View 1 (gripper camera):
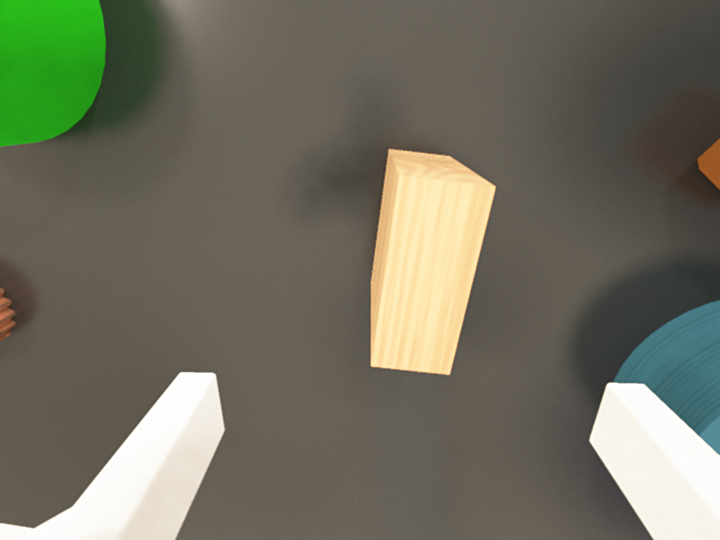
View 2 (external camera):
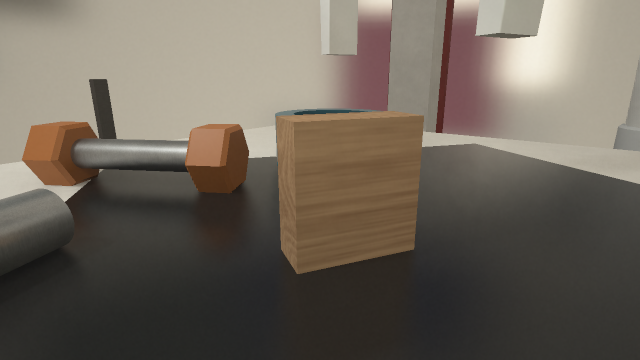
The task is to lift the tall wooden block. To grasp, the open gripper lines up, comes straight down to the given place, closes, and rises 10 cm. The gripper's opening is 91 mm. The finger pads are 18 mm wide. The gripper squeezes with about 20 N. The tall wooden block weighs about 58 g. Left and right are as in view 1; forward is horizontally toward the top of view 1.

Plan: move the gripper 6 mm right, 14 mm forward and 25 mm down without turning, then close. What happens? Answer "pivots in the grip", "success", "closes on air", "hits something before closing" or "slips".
closes on air

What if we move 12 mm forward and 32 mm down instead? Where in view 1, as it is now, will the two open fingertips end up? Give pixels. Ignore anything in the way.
(251, 299) and (551, 305)
